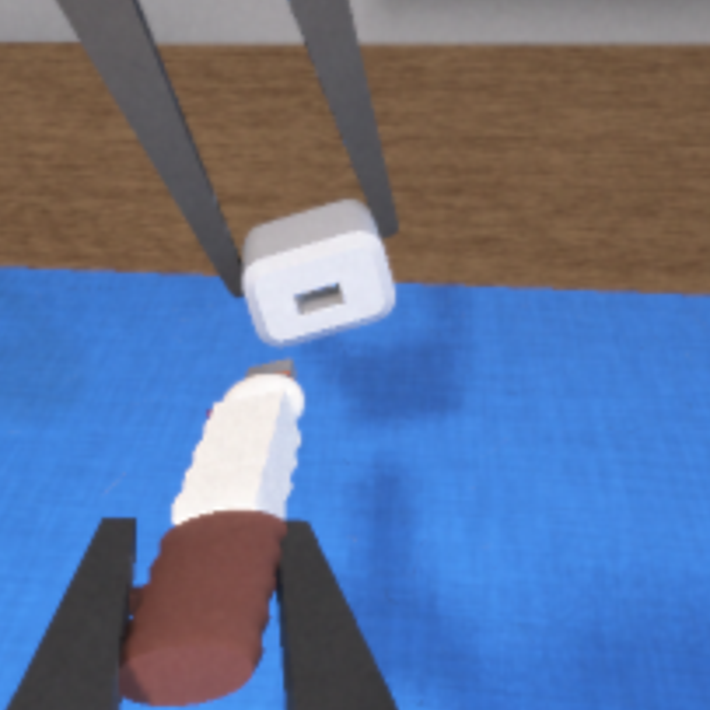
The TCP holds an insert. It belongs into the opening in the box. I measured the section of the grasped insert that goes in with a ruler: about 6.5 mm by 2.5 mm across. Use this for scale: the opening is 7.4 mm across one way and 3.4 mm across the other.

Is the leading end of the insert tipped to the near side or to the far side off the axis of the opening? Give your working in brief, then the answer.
Leading end at (273, 370)
50 mm back along its center line: (218, 550)
If it were straight, that would be at (278, 559)
The difference has a component of 10.9 px to the near side
At about 8.18 px/mm, that's 10.9 / 8.18 = 1.3 mm
Its back end leans asin(1.3 / 50) = 1° that way, so its leading end points to the far side
=> far side

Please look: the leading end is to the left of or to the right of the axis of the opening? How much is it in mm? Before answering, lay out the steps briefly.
Leading end at (273, 370), opening at (319, 300)
Gap along the axis ≈ 24.5 mm
Pushed straight in, it lands at (271, 310)
Its miss has a component of 48.5 px left
Scale that way ≈ 6.19 px/mm
Offset = 48.5 / 6.19 = 7.8 mm
=> 7.8 mm left

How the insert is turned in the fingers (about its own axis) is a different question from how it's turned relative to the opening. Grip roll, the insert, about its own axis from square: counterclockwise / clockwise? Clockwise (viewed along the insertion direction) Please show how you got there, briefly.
Across its leading end, its midline runs from (251, 375) to (294, 365)
Square in the fingers, that would run from (250, 368) to (295, 371)
So it's rolled about 18° counterclockwise
=> counterclockwise

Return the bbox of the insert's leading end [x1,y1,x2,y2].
[248, 357, 297, 382]

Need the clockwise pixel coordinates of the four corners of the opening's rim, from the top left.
(294, 296), (338, 284), (344, 303), (299, 316)

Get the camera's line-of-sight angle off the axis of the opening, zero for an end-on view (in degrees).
20
